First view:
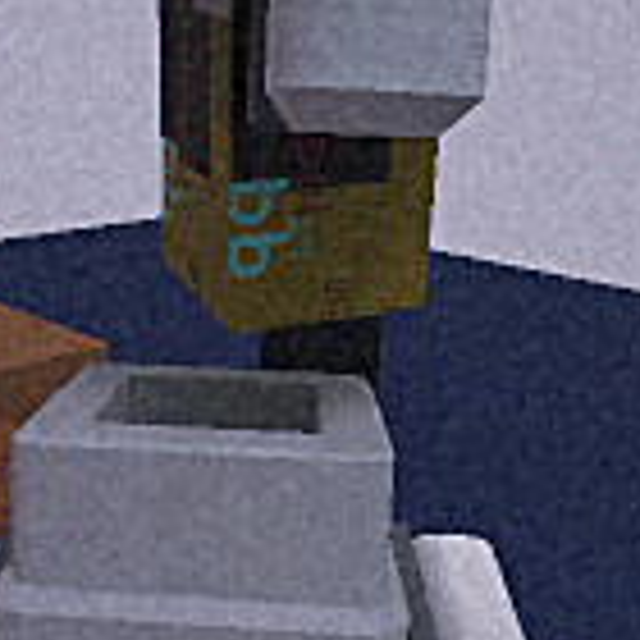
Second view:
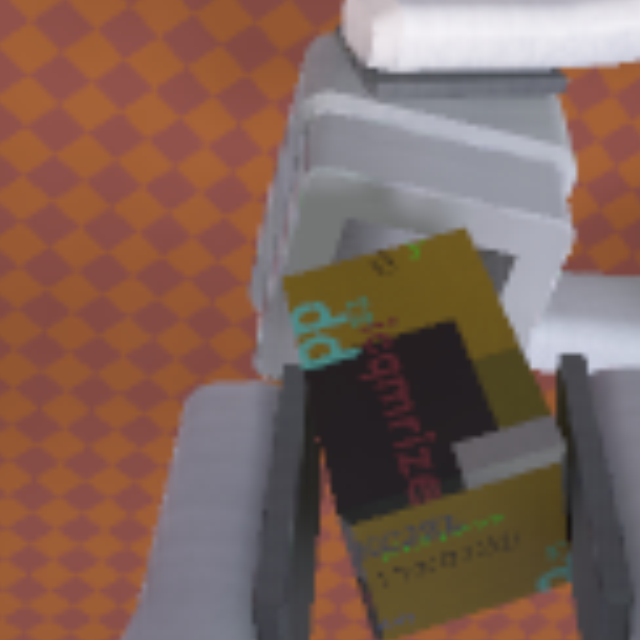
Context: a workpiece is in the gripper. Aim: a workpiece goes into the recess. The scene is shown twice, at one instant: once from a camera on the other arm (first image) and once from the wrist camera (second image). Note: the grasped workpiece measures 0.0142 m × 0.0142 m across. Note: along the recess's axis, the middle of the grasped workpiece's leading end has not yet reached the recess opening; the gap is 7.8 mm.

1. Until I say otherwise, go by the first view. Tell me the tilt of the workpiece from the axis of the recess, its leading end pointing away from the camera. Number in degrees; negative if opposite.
14
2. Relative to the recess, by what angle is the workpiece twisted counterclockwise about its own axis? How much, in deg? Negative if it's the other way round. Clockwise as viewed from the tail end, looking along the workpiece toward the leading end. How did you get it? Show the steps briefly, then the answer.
Across its leading end, its midline runs from [202, 299] to [366, 278]
Matched to the recess, that would run from [197, 285] to [376, 291]
So it's rolled about 24° counterclockwise
Answer: 24
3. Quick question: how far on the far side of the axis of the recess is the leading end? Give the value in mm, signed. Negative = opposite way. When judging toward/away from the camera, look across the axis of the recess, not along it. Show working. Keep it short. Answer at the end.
The first view: leading end at [286, 288], recess at [214, 400]
The second view: leading end at [387, 313], recess at [409, 304]
Let g be the gap along the axis, d the offset away from the first view's camera, and s the offset to the right in the first view
s ≈ 4.8 mm
In the first view it looks 8.2 mm out along the axis: 0.97 g + 0.23 d - 0.01 s = 8.2
In the second view it looks -1.7 mm across the axis (right is positive): -0.97 d + 0.24 s = -1.7
Solving: g = 7.8 mm, d = 2.9 mm
Answer: 2.9
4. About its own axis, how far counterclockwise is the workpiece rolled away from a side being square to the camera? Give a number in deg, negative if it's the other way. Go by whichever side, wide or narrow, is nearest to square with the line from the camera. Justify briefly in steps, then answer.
Across its leading end, its midline runs from [202, 299] to [366, 278]
Square to the camera, that would run from [197, 286] to [376, 291]
So it's rolled about 24° counterclockwise
Answer: 24
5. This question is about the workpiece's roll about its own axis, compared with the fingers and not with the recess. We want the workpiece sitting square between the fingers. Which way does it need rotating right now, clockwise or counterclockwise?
It needs rotating clockwise, by 6°.
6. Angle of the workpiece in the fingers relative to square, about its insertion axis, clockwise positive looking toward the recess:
-6°
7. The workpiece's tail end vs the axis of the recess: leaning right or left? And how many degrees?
1° left
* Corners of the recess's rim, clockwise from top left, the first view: [127, 374], [317, 383], [323, 434], [89, 422]
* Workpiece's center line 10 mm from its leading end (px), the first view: [291, 152]
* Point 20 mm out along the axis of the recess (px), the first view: [224, 112]
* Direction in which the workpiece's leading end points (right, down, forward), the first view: [-0.01, 0.92, 0.39]
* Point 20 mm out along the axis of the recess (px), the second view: [410, 479]
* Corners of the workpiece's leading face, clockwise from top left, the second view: [290, 276], [456, 230], [475, 346], [322, 390]
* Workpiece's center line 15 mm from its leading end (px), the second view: [437, 460]
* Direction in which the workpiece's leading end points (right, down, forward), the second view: [-0.26, -0.55, 0.80]
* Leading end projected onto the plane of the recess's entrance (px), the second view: [388, 254]
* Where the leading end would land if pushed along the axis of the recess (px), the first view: [281, 394]
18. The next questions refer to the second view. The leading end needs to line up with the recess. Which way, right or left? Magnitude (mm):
1.8 mm right
